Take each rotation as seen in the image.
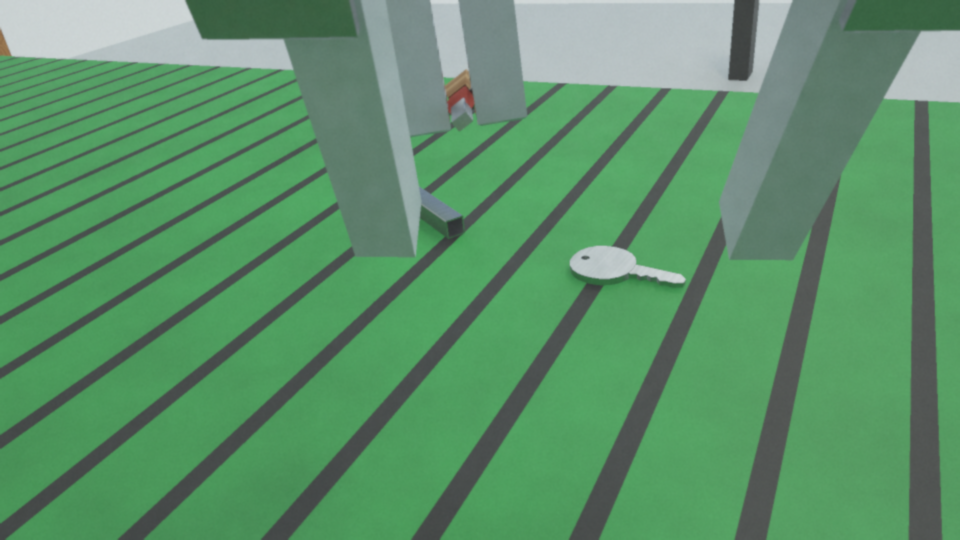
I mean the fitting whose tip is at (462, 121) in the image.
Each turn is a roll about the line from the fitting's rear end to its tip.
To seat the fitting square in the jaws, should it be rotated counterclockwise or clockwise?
clockwise
